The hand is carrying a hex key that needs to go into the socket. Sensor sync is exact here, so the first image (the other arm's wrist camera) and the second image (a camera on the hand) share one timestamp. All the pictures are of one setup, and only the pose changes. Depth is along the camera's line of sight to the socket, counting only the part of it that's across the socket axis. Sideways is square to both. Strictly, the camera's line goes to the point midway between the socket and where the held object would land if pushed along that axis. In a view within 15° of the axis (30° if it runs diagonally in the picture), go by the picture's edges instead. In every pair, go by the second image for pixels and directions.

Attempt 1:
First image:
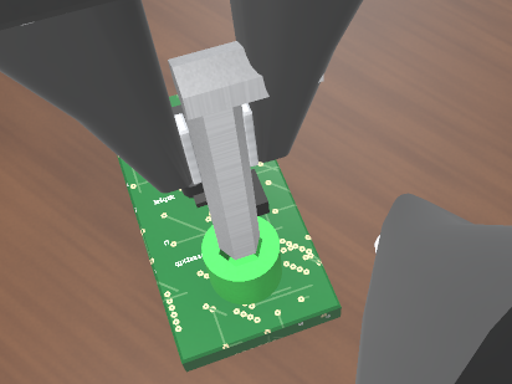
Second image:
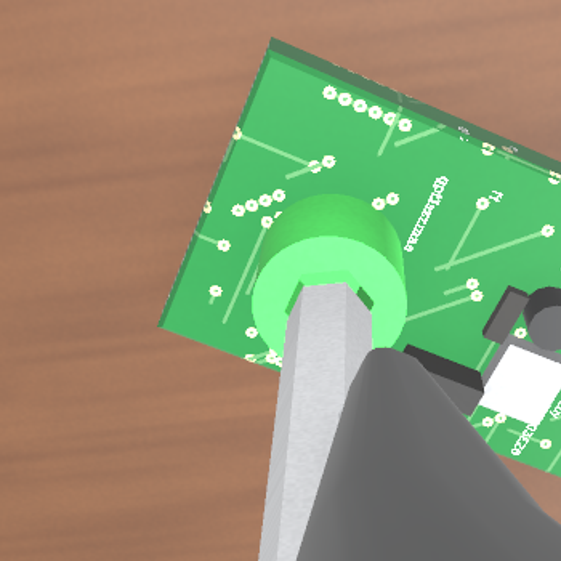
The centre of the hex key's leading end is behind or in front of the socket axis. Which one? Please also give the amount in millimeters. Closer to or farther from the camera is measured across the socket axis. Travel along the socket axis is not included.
0 mm

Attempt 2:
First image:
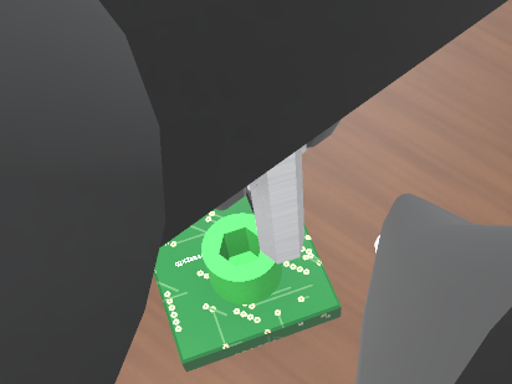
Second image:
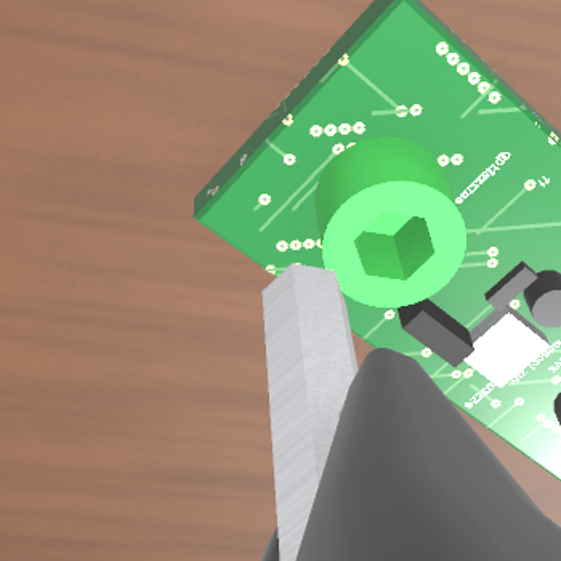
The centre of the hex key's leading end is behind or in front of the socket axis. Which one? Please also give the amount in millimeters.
in front, 3 mm

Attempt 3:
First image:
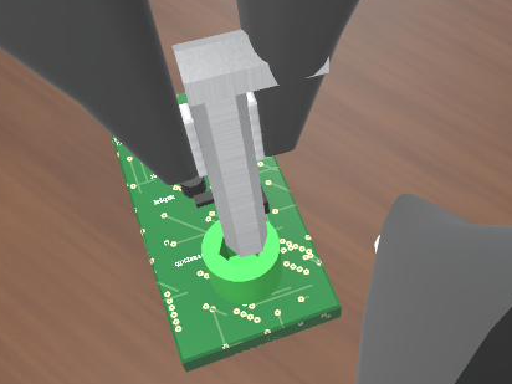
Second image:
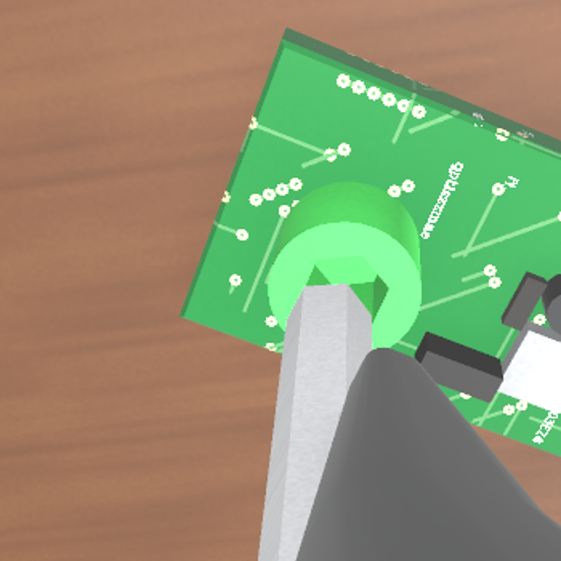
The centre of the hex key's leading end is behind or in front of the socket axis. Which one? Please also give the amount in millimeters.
behind, 1 mm

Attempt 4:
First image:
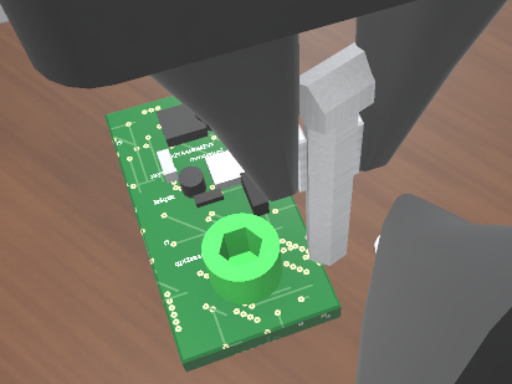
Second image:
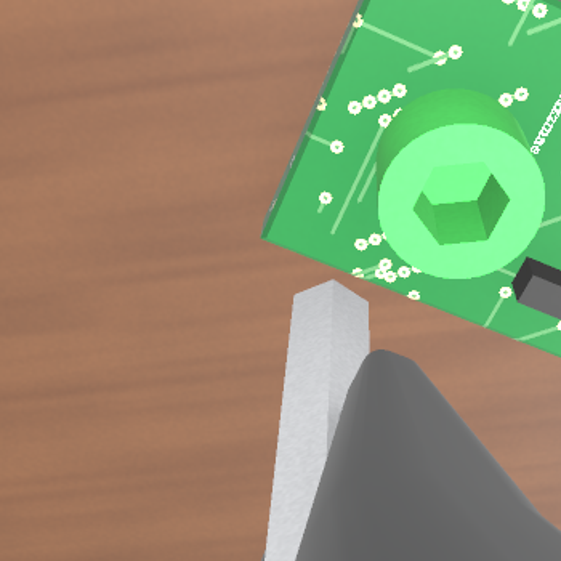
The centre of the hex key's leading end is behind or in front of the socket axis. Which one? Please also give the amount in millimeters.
behind, 11 mm

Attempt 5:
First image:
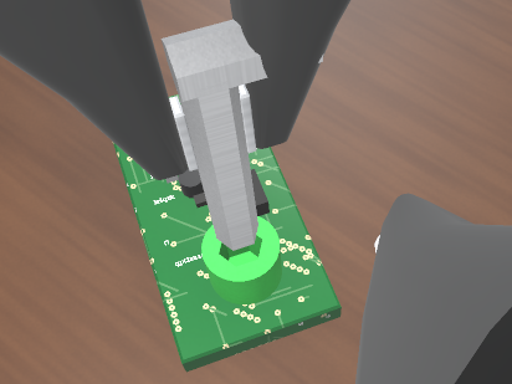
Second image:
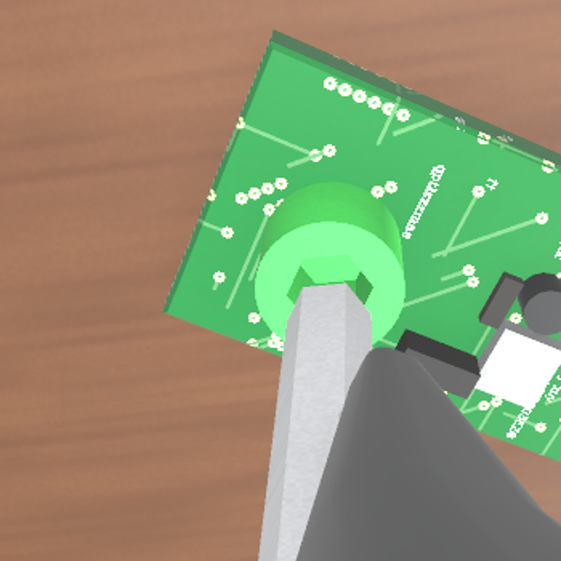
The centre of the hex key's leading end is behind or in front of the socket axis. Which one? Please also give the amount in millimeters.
0 mm

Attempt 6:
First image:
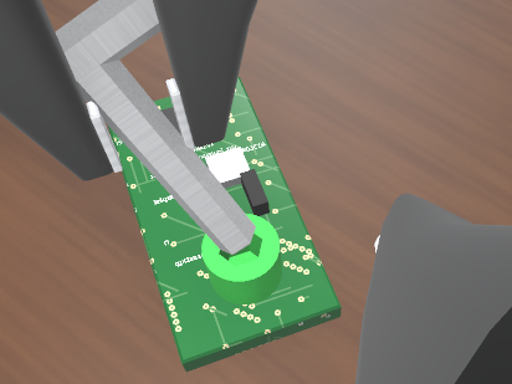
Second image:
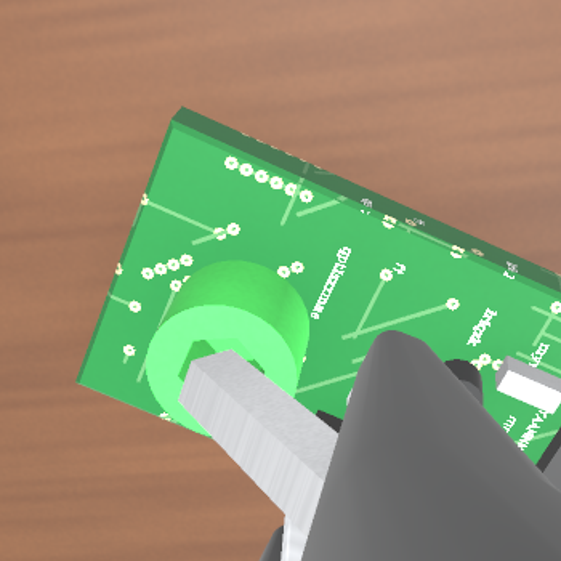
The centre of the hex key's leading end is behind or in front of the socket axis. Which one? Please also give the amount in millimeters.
0 mm
